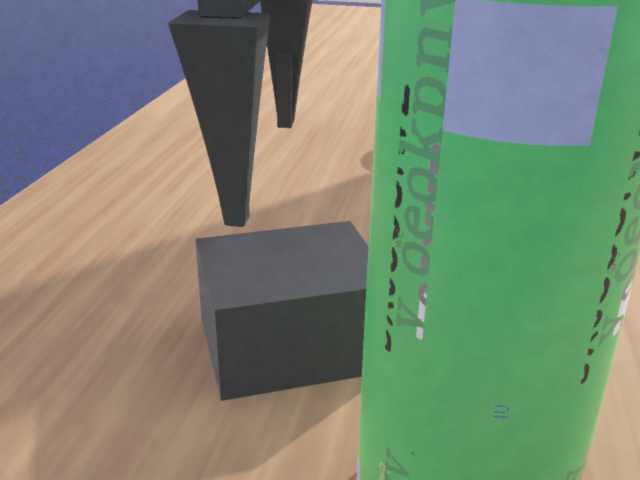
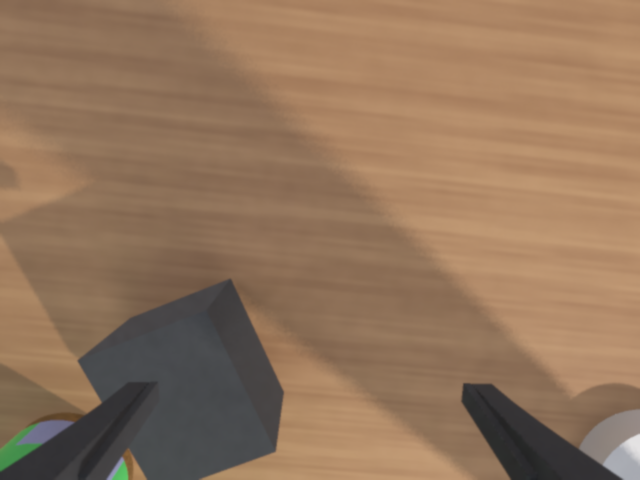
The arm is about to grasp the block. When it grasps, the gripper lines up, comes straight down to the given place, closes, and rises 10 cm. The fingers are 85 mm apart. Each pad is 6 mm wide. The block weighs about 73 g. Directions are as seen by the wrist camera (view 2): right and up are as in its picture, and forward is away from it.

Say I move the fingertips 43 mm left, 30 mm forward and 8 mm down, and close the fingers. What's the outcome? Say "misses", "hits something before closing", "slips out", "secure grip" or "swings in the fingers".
secure grip

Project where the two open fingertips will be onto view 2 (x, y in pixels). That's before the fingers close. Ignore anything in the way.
(80, 377) and (313, 378)
